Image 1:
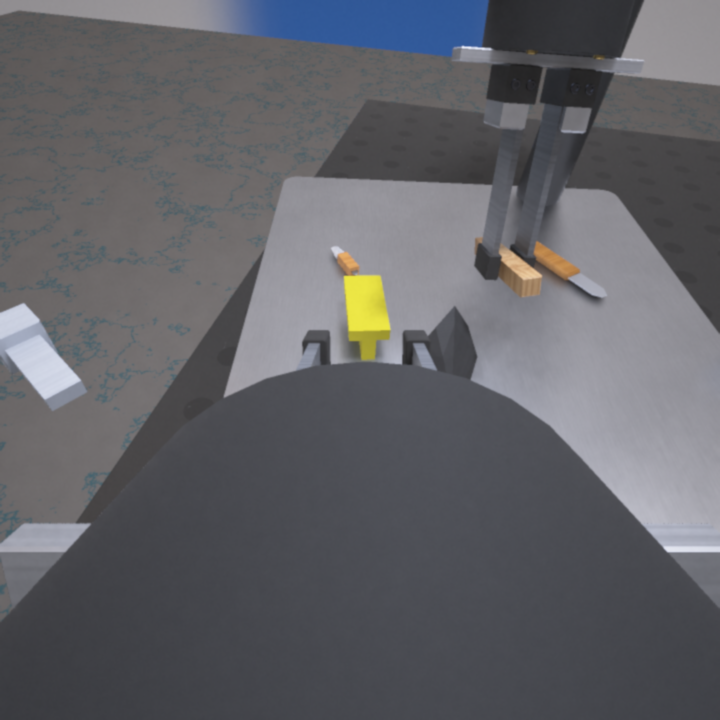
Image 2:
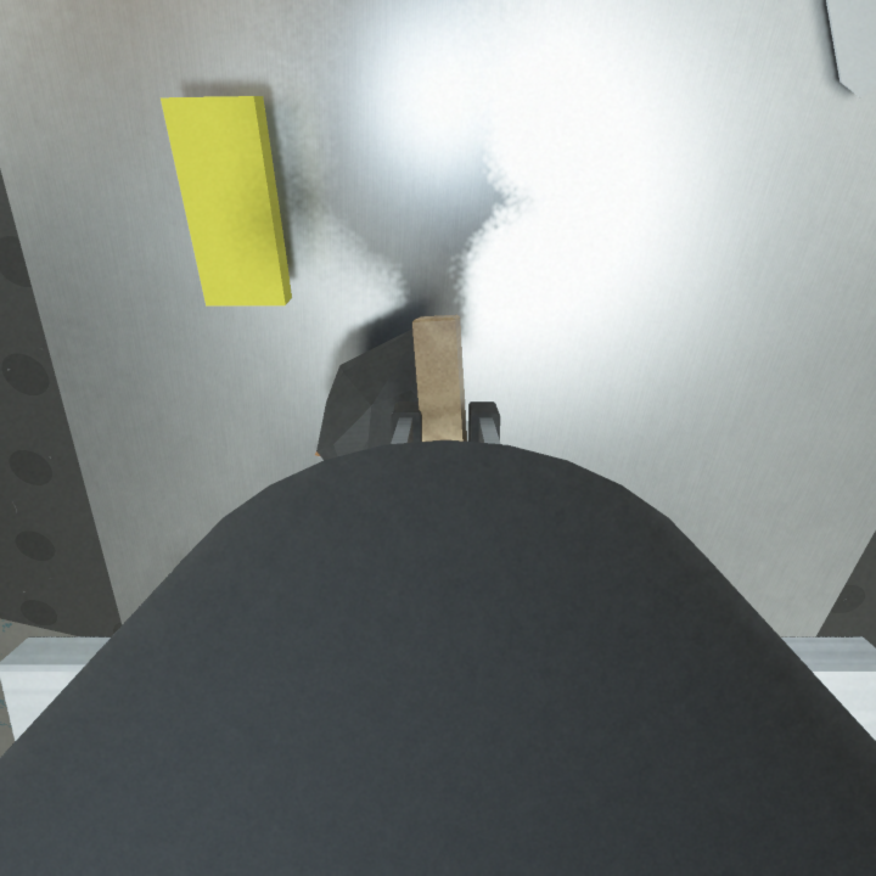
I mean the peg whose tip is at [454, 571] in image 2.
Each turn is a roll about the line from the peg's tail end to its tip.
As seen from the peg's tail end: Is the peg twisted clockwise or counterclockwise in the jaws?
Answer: clockwise
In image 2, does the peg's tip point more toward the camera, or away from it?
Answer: away
